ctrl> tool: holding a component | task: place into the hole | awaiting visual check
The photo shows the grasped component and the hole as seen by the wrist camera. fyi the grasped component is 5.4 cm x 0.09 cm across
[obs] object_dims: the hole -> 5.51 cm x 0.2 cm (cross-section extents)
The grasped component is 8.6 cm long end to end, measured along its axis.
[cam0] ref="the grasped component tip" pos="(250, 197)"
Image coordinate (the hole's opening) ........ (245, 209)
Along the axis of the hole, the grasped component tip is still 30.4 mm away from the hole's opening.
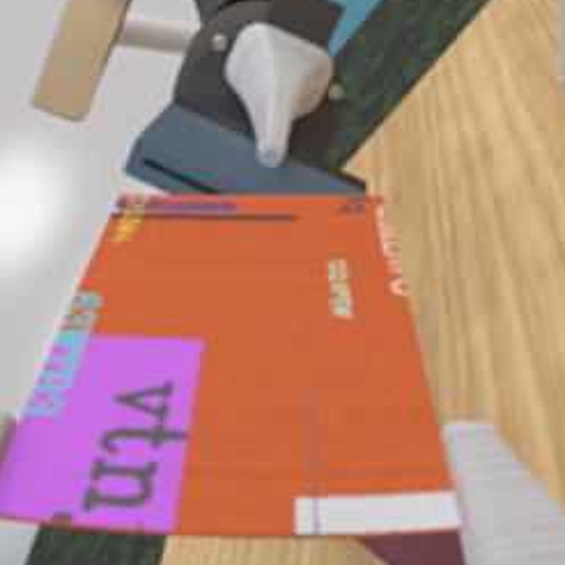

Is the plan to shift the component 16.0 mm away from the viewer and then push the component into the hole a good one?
Not yet. Tilt the component's tail end 6° to the left and 4° toward the viewer, pivoting on its leading end. Twist it 24° clockwise, as seen from its tail end. Then make that move, and guide it straight in.

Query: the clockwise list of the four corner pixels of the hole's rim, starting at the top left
(147, 159), (346, 250), (343, 256), (144, 166)

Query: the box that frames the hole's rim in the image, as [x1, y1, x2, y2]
[144, 159, 346, 256]

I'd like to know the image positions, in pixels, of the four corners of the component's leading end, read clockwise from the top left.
(126, 193), (376, 194), (376, 198), (127, 197)

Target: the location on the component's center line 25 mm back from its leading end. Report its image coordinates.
(243, 260)

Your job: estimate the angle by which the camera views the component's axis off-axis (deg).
26

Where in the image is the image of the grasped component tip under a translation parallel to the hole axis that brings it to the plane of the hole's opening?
(266, 152)

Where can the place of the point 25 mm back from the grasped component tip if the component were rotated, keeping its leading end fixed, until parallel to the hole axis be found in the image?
(232, 247)
